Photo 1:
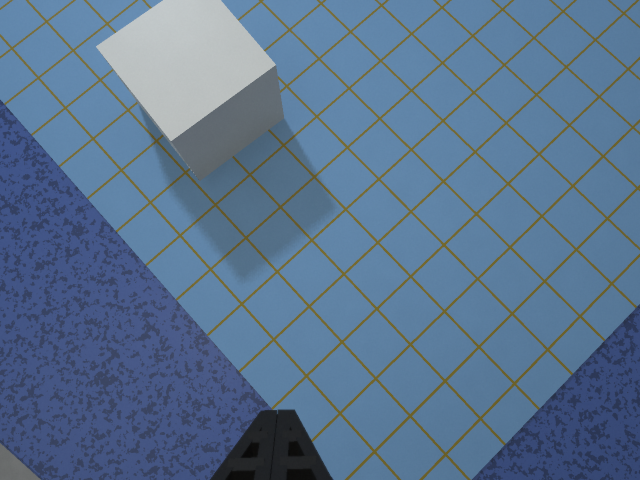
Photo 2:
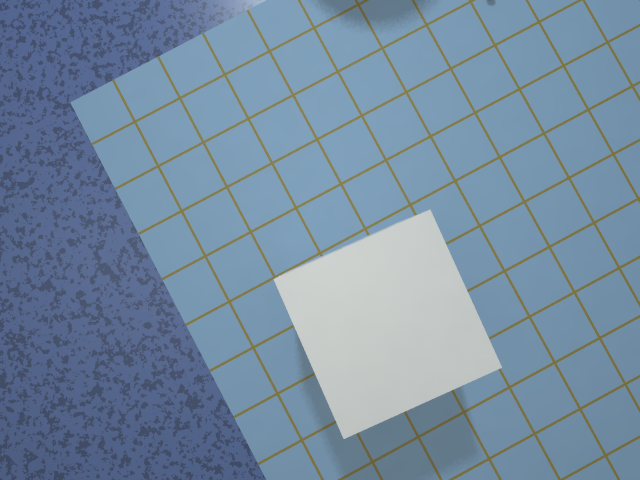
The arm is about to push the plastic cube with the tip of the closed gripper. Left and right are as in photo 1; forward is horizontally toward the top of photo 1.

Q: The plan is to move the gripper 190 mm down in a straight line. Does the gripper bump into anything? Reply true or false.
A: true
